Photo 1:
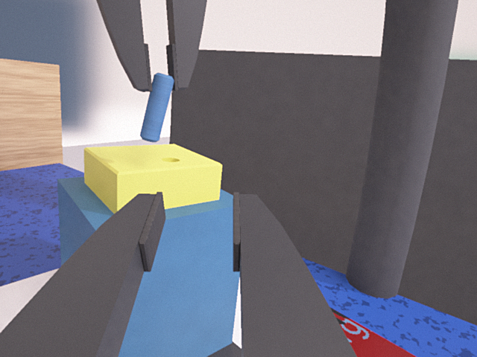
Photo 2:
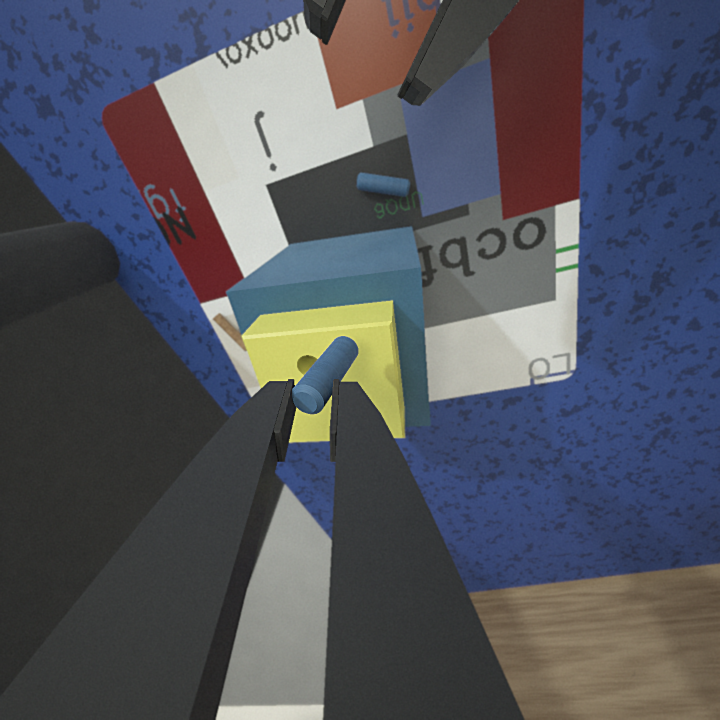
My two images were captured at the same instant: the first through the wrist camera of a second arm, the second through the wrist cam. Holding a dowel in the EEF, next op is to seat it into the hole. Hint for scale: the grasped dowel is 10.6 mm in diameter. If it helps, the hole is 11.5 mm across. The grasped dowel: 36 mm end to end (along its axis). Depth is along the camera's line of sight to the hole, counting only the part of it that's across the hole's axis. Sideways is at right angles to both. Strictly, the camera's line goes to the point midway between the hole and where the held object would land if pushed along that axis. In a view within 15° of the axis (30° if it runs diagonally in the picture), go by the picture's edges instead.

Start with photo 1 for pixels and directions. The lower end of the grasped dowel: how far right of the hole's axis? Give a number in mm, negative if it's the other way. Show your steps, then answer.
Tip at (148, 140), hole at (170, 159)
Gap along the axis ≈ 16.3 mm
Pushed straight in, it lands at (147, 169)
Its miss has a component of 22.4 px left
Scale that way ≈ 1.73 px/mm
Offset = 22.4 / 1.73 = 12.9 mm
Answer: -12.9

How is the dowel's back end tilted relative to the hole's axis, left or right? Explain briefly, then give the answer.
Tip at (148, 140)
30 mm back along its center line: (162, 85)
If it were straight, that would be at (150, 83)
The difference has a component of 11.8 px right
At about 1.99 px/mm, that's 11.8 / 1.99 = 5.9 mm
Its back end leans asin(5.9 / 30) = 11° that way, so its tip points left
Answer: right

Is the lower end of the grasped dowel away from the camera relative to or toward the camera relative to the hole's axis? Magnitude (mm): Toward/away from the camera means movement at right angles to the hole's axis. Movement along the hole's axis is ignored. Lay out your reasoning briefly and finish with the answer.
Photo 1: tip at (148, 140), hole at (170, 159)
Photo 2: tip at (346, 347), hole at (309, 366)
Let g be the gap along the axis, d the offset away from photo 1's camera, and s the offset to the right in photo 1
s ≈ -12.9 mm
In photo 1 it looks 9.8 mm out along the axis: 0.97 g + 0.24 d + 0.01 s = 9.8
In photo 2 it looks -12.1 mm out along the axis: 0.57 g + 0.82 d + 0.1 s = -12.1
Solving: g = 16.3 mm, d = -24.5 mm
Answer: 24.5 mm toward

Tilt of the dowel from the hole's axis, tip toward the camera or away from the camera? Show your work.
If it were straight, the dowel would be seen about 79° from end-on
It's seen about 82° from end-on
Its back end leans 82 - 79 = 3° away from the camera, so its tip points toward the camera
Answer: toward
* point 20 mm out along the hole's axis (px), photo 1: (172, 128)
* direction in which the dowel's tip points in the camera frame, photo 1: [-0.28, 0.95, 0.15]
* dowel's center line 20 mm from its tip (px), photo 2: (326, 374)
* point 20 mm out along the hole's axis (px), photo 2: (297, 392)
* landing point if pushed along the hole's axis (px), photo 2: (351, 328)

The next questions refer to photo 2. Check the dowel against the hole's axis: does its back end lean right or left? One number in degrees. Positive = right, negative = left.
-11

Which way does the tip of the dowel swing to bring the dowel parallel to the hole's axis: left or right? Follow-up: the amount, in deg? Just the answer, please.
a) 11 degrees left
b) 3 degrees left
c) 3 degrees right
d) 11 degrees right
a

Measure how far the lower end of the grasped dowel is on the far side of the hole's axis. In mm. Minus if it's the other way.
-25.3
